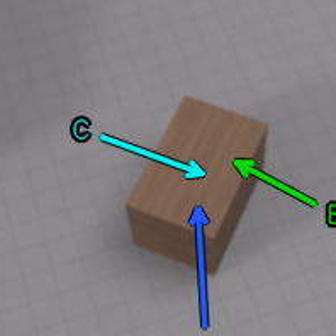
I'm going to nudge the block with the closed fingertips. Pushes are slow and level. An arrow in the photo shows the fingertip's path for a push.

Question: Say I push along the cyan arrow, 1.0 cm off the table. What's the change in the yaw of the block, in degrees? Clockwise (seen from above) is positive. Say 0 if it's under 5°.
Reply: 30

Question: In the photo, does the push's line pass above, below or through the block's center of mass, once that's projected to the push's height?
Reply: Above it

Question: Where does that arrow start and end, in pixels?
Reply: From [102, 137] to [202, 173]
